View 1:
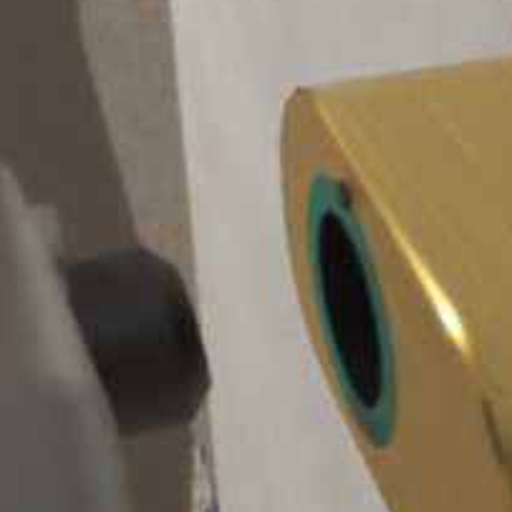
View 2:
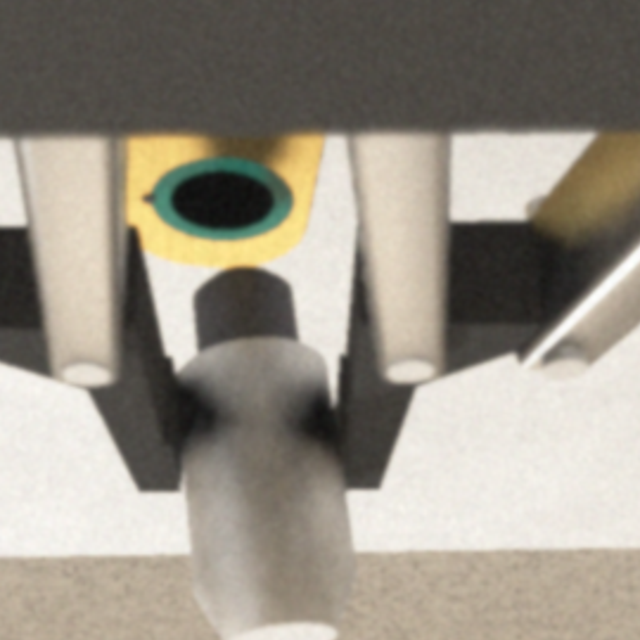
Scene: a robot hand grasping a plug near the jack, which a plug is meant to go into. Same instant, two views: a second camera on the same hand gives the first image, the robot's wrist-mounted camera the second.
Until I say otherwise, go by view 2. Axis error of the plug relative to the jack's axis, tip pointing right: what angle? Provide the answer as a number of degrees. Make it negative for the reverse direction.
-6
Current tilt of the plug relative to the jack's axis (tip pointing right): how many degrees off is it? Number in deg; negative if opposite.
-6
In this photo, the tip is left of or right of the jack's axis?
right
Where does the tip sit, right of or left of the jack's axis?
right
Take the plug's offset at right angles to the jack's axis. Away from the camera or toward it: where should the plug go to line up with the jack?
Toward it
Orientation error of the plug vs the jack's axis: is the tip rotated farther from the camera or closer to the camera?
farther
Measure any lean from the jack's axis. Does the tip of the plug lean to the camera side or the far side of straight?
It leans to the far side, by 2°.
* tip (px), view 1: [191, 325]
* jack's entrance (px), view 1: [348, 308]
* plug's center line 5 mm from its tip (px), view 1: [126, 341]
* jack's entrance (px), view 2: [222, 201]
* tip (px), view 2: [241, 284]
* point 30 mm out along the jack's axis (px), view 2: [219, 403]
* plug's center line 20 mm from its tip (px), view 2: [256, 418]
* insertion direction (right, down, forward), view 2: [-0.01, -0.91, 0.41]
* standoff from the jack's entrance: 10 mm
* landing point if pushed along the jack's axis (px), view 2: [241, 219]
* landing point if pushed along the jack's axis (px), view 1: [332, 305]
